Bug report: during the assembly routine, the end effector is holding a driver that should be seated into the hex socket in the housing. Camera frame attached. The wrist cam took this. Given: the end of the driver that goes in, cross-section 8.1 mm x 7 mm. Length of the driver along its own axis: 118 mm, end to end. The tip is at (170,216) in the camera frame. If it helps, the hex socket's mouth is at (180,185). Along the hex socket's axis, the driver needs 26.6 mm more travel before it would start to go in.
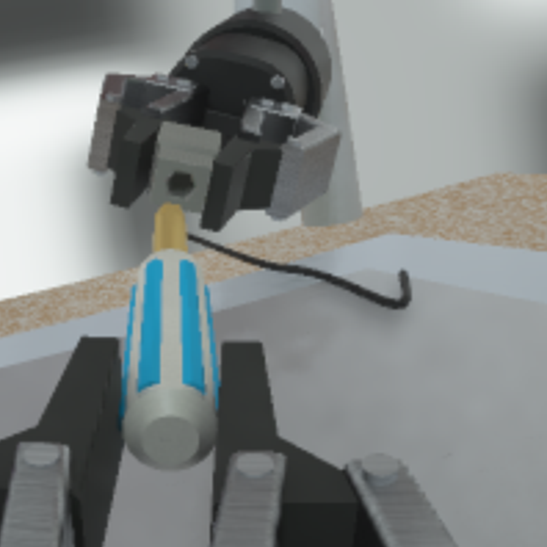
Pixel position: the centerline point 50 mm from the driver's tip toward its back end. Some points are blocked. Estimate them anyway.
(170,281)
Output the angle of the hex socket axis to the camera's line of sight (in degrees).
18 degrees
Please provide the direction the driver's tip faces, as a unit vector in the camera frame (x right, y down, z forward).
[-0.01, -0.21, 0.98]
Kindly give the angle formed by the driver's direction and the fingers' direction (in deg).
8 degrees
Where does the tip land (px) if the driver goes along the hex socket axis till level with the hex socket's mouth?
(176,184)
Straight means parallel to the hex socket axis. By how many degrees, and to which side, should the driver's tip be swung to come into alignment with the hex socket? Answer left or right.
3 degrees, right
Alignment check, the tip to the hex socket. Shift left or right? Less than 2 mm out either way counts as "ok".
ok
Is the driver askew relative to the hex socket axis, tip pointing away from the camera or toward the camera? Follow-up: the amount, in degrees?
away, 4 degrees
